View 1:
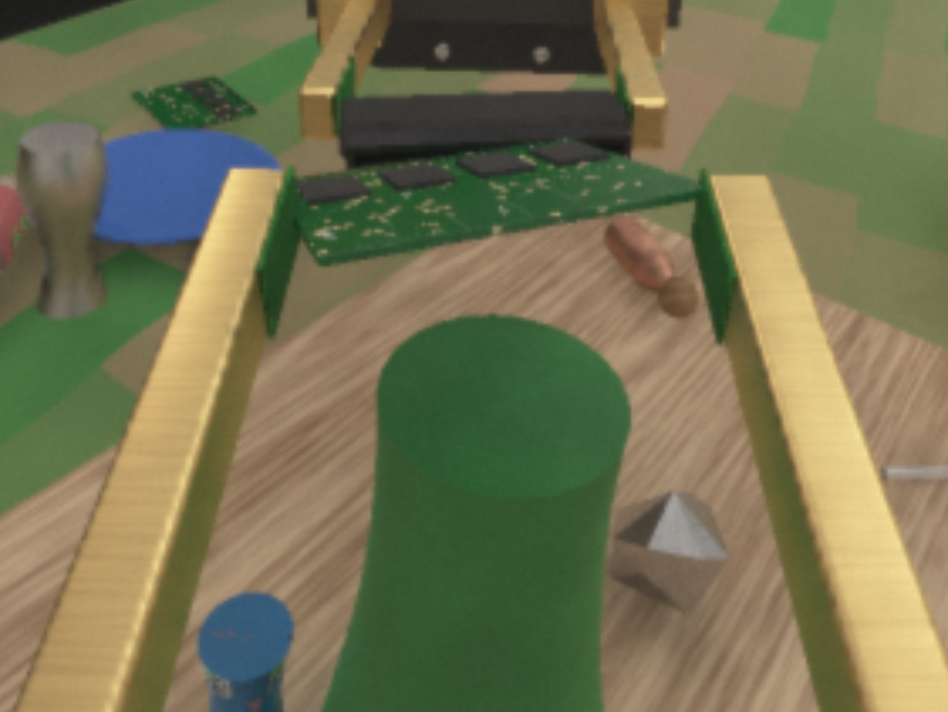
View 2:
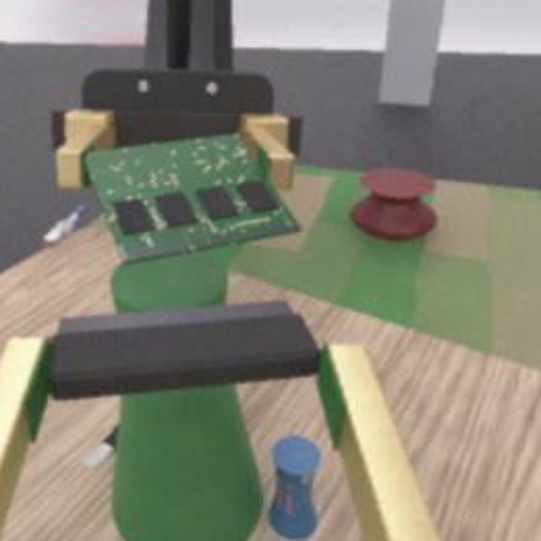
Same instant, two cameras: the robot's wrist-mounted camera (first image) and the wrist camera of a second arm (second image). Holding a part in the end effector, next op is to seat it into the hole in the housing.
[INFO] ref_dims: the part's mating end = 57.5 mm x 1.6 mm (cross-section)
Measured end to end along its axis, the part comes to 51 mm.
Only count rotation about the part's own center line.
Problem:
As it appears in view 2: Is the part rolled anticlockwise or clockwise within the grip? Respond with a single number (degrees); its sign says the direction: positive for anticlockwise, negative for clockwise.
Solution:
-5
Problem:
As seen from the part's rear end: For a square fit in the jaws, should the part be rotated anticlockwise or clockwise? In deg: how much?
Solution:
5° clockwise
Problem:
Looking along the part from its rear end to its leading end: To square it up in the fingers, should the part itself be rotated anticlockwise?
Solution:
no
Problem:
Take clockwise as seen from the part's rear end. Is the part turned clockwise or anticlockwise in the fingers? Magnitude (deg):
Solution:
5° anticlockwise
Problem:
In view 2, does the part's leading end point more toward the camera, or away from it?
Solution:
toward
